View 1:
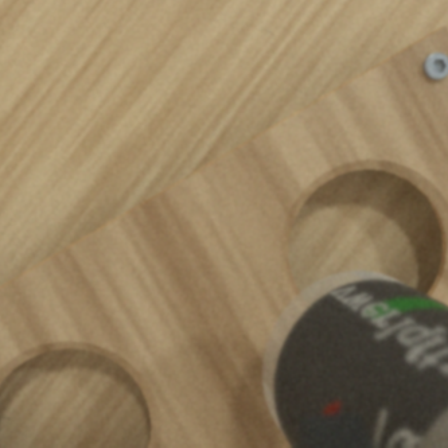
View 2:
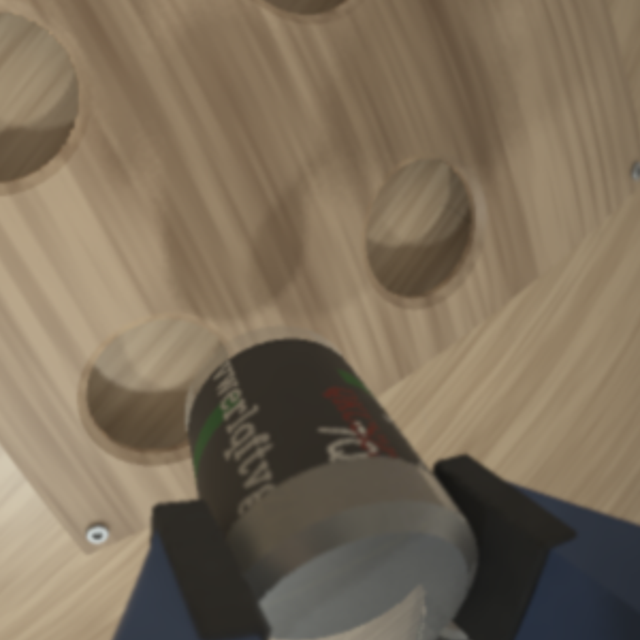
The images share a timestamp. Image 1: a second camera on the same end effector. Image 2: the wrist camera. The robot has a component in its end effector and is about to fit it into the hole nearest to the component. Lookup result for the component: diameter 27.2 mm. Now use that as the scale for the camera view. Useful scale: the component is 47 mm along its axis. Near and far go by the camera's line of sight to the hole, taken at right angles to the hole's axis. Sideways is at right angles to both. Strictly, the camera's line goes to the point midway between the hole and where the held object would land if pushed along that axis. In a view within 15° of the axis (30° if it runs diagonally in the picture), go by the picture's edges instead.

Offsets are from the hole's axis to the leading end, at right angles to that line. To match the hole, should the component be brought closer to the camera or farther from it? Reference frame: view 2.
Farther

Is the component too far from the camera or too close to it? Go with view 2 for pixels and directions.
Too close to the camera, by 2.9 mm.

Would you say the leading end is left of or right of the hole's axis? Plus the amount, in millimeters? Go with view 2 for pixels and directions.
right, 15.2 mm

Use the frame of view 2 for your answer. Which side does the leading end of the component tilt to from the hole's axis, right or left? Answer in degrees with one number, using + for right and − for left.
7.3

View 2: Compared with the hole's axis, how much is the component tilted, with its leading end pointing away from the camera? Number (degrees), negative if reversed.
4.6

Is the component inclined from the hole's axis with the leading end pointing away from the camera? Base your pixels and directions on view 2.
yes
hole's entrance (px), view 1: (371, 251)
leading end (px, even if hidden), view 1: (347, 360)
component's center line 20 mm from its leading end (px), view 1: (422, 426)
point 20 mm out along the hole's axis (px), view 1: (413, 279)
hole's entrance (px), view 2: (164, 394)
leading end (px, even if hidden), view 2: (268, 400)
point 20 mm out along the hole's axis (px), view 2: (188, 448)
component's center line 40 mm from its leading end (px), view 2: (341, 575)
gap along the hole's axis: 23.9 mm
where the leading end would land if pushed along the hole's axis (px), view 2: (224, 342)
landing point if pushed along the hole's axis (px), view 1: (310, 309)

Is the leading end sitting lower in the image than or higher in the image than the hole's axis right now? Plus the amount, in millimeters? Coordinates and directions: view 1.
lower, 10.5 mm
